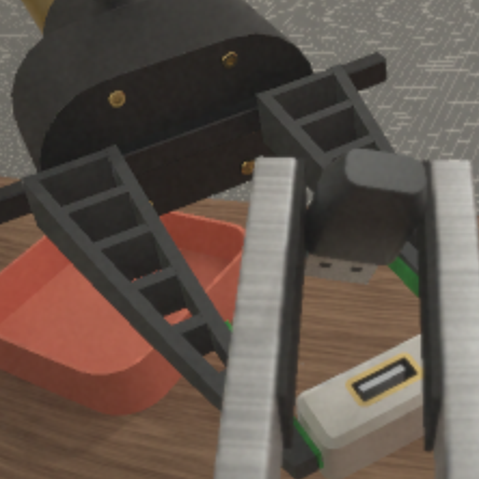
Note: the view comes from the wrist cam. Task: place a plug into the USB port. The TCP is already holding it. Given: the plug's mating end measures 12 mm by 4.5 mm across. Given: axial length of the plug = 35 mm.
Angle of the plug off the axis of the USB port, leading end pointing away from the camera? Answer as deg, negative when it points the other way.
13

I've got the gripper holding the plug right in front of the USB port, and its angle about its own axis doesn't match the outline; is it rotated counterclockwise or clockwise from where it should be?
It's rotated 32° clockwise from where it should be.

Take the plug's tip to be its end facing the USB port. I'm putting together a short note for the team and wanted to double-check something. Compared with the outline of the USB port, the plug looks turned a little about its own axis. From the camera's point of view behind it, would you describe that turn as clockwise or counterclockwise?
Clockwise

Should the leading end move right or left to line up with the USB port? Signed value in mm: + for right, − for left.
10

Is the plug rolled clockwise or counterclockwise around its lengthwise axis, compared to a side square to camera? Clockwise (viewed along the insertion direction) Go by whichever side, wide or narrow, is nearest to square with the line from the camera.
counterclockwise

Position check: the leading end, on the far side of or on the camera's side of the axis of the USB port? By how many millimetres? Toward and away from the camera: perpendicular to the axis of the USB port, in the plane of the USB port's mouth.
7 mm to the far side

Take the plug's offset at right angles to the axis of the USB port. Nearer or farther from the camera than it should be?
farther

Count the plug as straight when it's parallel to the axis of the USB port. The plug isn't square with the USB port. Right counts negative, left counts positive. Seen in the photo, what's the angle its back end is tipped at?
-13°
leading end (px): (334, 268)
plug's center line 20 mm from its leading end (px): (361, 217)
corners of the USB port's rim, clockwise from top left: (350, 384), (405, 356), (419, 374), (363, 403)

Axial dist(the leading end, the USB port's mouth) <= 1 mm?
no
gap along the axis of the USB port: 26 mm
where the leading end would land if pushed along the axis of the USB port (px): (335, 349)
